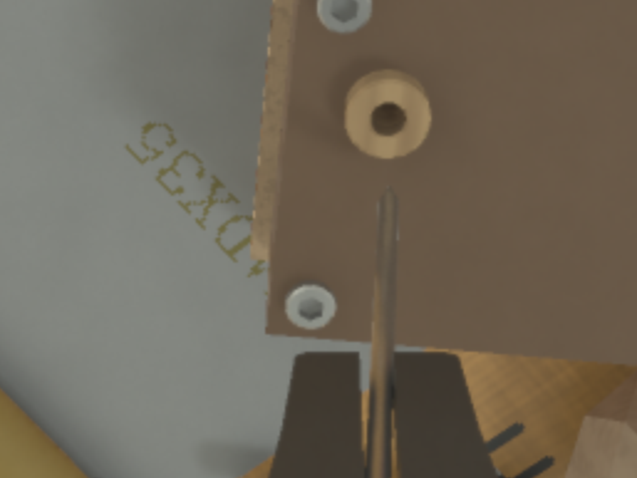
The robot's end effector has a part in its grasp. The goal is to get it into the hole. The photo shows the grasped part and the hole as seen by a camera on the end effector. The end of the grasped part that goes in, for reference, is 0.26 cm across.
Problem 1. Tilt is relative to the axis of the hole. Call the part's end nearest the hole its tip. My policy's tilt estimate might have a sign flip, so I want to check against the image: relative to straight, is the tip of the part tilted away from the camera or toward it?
The tip is tilted toward the camera.
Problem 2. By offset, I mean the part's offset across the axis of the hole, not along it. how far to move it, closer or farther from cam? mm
closer, 8.1 mm
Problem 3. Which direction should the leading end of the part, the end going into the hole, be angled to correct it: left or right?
left
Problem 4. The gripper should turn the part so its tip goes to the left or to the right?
So the tip goes to the left.
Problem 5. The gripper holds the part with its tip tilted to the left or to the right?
The tip is tilted to the right.
